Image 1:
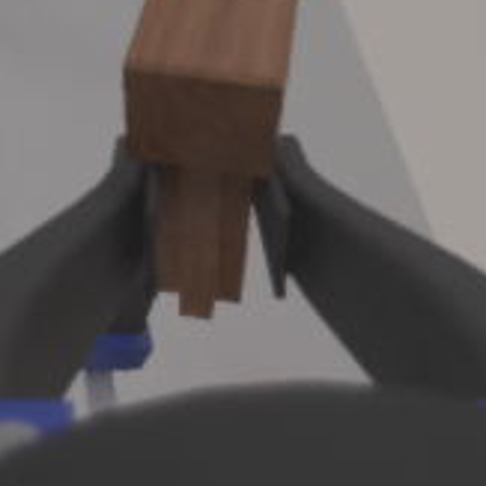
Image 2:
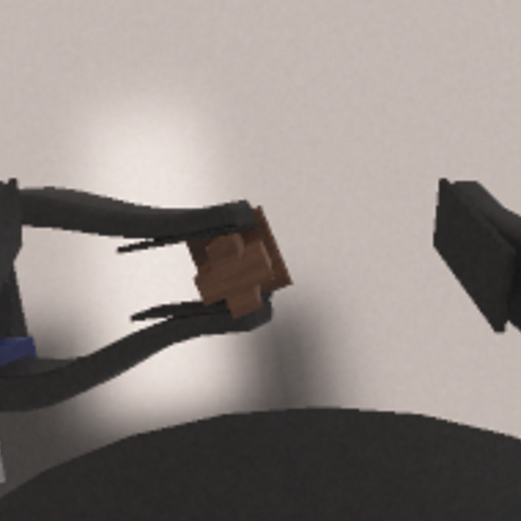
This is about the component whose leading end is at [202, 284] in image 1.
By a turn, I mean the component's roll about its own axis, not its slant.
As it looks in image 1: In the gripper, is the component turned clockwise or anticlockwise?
clockwise

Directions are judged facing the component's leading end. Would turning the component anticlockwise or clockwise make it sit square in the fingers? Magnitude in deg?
clockwise, 11°

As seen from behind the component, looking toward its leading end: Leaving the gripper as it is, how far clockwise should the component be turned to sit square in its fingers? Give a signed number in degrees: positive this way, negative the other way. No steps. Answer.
-11

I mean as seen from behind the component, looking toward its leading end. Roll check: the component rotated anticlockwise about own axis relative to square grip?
no
